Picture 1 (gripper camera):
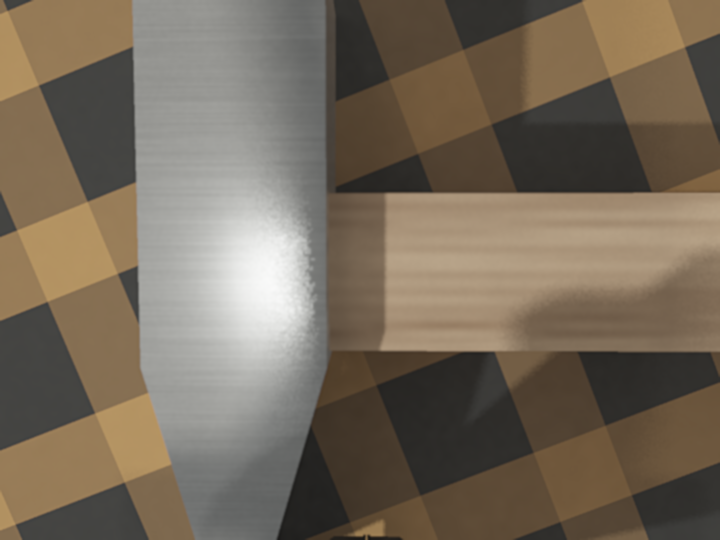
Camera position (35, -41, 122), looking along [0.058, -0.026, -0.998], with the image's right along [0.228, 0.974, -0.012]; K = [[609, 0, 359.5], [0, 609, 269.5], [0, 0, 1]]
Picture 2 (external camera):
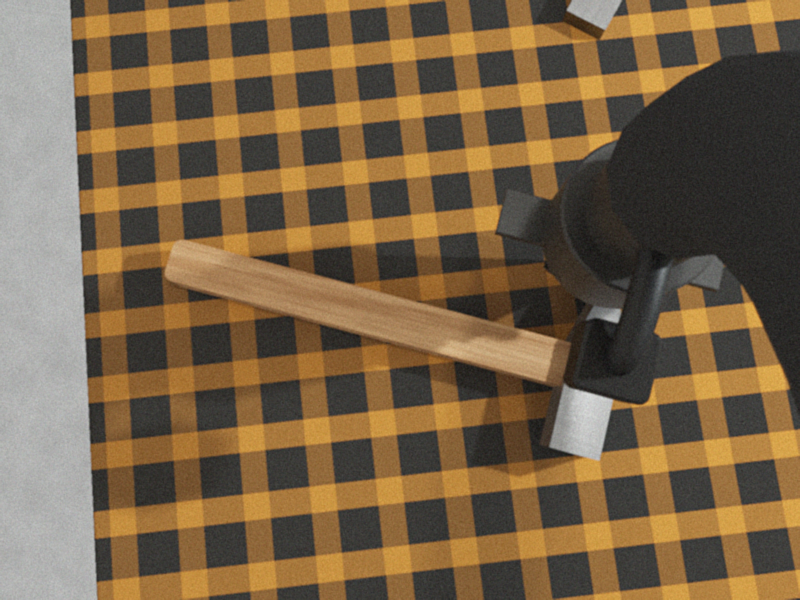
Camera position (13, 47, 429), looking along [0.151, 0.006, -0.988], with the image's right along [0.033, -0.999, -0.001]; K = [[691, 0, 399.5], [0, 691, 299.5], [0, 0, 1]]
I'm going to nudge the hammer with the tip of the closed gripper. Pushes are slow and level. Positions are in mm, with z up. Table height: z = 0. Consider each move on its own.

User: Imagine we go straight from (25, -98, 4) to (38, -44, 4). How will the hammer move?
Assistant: It slides along with almost no turn.

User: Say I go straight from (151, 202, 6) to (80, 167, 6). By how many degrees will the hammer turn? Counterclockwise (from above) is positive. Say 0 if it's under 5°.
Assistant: 9

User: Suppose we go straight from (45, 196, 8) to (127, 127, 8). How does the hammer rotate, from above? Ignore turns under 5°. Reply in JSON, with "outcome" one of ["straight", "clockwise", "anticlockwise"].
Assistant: {"outcome": "clockwise"}
